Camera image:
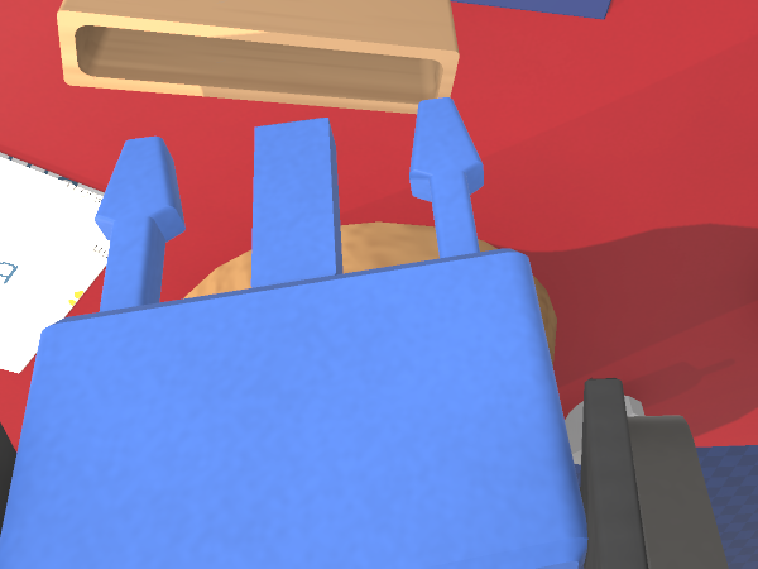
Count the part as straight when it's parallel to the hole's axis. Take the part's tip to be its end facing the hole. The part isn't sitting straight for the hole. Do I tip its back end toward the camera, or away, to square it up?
Toward
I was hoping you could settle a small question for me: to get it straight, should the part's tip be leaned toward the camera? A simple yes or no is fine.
No
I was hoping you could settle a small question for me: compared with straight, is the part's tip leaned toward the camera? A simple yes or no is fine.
Yes
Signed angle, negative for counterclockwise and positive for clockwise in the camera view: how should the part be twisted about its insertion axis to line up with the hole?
15°
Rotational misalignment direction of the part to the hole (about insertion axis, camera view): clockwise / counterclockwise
counterclockwise
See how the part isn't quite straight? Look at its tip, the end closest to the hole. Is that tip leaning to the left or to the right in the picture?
Left
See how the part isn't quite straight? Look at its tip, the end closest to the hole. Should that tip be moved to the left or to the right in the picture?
Right
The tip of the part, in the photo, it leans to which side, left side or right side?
left
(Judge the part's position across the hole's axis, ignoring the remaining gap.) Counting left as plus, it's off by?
-3 mm
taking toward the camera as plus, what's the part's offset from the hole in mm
-1 mm
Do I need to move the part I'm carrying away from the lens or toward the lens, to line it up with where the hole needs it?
I need to move it toward the lens.
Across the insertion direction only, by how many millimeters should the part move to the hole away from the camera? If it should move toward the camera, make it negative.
-1 mm
